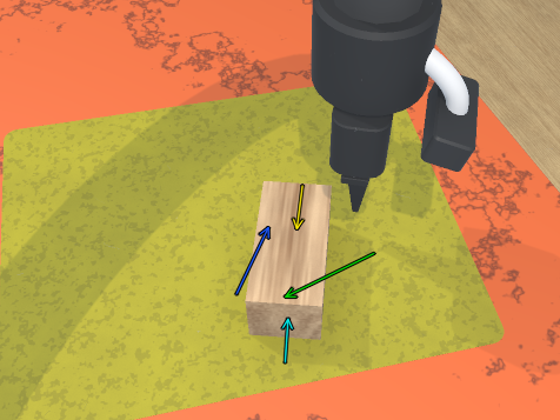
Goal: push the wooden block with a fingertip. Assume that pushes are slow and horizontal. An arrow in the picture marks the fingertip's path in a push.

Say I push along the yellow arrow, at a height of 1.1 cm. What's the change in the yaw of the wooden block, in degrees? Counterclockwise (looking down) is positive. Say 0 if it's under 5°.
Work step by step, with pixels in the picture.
The push goes from (302, 185) to (296, 228).
In the picture, it goes mostly down.
The center of mass is at (291, 258). Projected to the push's height, it's at (291, 267).
The push's line passes through the center of mass.
Pushing down, through the center of mass, slides it with almost no turn.
Answer: 0
